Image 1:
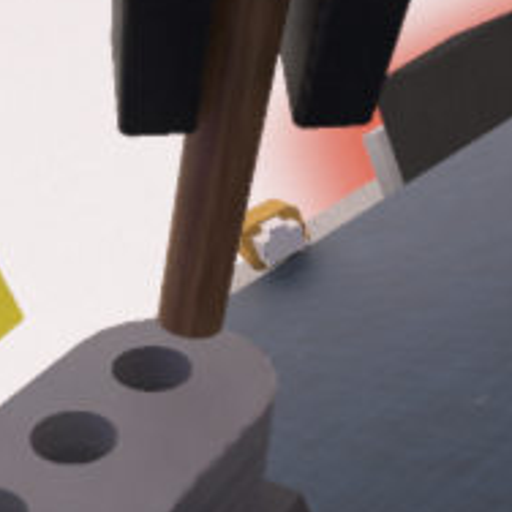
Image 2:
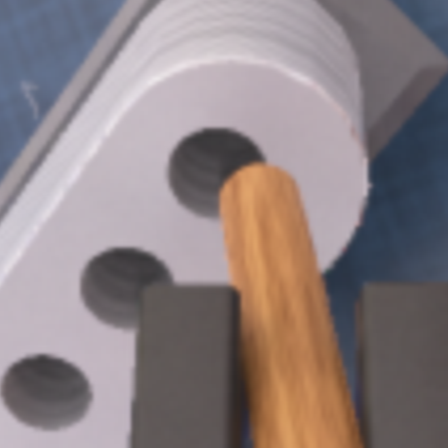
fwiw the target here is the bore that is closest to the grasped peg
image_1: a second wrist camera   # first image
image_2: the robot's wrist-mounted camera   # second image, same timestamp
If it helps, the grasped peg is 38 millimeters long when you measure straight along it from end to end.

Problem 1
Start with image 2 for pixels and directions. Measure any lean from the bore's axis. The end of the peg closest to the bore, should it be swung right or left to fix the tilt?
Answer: It should be swung right.
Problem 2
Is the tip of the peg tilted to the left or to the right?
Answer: The tip is tilted to the left.
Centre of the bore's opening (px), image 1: (151, 368)
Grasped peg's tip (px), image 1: (189, 321)
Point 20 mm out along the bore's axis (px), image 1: (155, 178)
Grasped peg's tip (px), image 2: (260, 201)
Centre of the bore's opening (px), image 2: (217, 174)
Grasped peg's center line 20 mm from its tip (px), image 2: (286, 334)
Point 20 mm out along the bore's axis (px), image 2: (205, 298)
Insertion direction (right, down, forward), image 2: [0.01, -0.58, 0.82]
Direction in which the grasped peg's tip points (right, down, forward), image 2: [-0.10, -0.57, 0.81]
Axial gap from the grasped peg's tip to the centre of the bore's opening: 5 mm
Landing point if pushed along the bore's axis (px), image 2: (261, 172)
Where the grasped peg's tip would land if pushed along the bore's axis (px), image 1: (187, 365)
